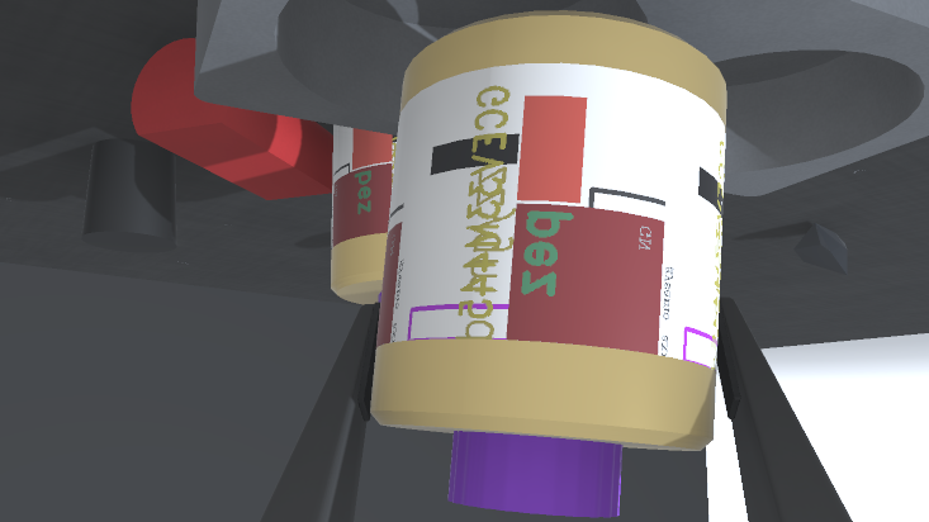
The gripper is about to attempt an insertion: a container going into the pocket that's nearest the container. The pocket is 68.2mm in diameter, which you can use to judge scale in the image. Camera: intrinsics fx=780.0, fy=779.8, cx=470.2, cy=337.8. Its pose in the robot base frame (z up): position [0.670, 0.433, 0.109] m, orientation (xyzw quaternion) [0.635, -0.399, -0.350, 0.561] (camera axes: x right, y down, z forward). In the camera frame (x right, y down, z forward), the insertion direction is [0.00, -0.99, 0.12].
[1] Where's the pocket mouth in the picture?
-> (462, 57)
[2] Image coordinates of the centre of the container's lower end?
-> (561, 92)
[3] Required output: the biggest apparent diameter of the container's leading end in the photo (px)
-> 300 px
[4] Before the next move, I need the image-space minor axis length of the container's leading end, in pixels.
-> 138 px
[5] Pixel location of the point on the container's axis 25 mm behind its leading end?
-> (552, 221)
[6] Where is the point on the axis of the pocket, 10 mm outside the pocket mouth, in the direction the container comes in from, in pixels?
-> (463, 108)
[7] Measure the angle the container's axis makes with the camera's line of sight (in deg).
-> 64°
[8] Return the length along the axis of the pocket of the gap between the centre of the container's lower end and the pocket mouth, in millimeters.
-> 6.0 mm
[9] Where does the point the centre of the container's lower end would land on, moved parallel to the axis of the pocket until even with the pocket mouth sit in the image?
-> (560, 62)
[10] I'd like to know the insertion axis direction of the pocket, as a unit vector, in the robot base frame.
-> [0.00, 0.00, -1.00]
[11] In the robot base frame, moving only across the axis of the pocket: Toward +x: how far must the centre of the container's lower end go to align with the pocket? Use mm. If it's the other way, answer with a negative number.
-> -6.2
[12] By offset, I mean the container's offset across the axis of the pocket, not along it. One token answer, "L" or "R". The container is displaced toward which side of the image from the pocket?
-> R
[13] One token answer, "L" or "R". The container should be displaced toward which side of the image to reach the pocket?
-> L
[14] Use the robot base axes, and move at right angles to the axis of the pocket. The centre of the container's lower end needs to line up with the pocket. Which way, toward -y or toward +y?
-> +y
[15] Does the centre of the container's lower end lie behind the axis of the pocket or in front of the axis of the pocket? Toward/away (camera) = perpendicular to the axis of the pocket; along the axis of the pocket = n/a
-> Behind
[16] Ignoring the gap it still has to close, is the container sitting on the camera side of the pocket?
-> No
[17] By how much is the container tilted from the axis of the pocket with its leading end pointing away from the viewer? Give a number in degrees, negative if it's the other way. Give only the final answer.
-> +1
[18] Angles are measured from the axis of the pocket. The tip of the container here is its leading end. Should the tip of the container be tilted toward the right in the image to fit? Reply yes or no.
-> no
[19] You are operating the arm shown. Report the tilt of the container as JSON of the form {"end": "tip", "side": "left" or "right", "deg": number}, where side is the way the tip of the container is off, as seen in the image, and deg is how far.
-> {"end": "tip", "side": "right", "deg": 5}
